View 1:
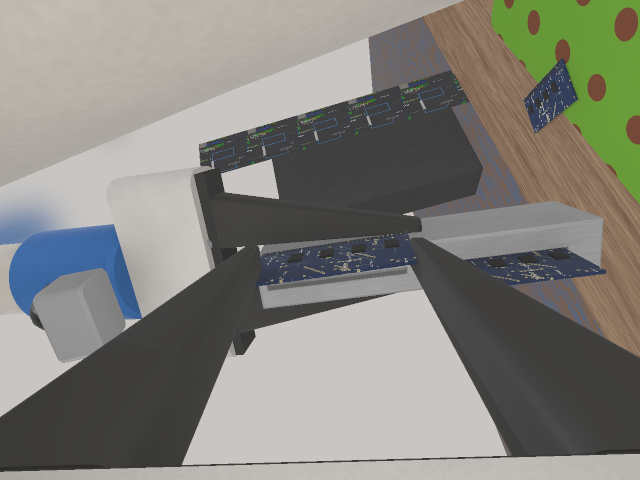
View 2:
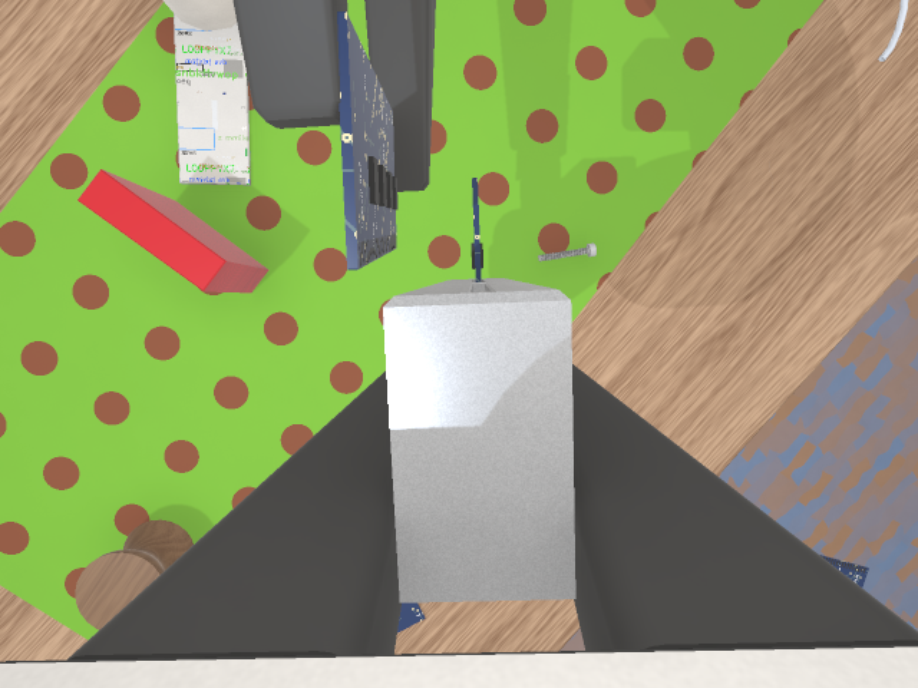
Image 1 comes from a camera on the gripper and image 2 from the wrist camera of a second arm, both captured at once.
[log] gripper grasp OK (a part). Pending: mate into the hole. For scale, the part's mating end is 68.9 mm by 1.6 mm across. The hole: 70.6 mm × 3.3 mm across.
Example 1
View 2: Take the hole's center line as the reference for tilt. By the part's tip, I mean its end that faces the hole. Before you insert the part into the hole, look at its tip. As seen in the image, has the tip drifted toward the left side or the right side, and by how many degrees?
The left side, 2 degrees

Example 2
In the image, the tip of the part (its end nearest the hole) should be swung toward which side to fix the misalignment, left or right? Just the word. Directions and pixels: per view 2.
right

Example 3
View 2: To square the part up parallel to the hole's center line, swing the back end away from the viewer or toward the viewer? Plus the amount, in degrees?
Away, 5°

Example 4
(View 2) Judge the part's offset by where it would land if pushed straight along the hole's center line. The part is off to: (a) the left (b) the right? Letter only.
a

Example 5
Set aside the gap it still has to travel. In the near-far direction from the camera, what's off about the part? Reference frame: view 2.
It's too far from the camera.

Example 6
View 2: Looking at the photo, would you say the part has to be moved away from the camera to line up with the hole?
No

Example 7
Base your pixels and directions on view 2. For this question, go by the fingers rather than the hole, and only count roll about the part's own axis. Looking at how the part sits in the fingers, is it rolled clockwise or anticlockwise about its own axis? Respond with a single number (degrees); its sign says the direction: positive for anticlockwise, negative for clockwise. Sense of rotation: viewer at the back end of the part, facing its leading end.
8

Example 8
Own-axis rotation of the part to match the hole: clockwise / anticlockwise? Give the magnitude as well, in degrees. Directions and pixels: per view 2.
Clockwise, 3°
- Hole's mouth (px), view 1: (336, 279)
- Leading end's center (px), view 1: (333, 244)
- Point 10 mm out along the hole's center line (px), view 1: (336, 287)
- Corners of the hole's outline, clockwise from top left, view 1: (266, 285), (406, 267), (407, 273), (267, 291)
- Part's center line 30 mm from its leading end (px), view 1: (327, 270)
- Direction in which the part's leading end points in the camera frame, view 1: [0.10, -0.33, 0.94]
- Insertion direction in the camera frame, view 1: [0.02, -0.29, 0.96]
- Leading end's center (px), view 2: (379, 256)
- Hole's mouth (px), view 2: (479, 285)
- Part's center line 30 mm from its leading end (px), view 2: (373, 100)
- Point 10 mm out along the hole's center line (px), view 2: (478, 236)
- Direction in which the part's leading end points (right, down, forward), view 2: [0.01, 0.98, 0.21]
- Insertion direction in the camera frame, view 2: [0.04, 0.99, 0.13]
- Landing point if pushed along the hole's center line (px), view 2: (381, 289)
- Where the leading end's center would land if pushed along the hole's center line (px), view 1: (333, 240)

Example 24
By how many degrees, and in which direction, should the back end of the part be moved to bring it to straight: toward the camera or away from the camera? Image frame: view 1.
3°, toward the camera

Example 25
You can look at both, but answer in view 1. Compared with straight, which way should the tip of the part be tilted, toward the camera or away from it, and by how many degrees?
Away from the camera, 3°
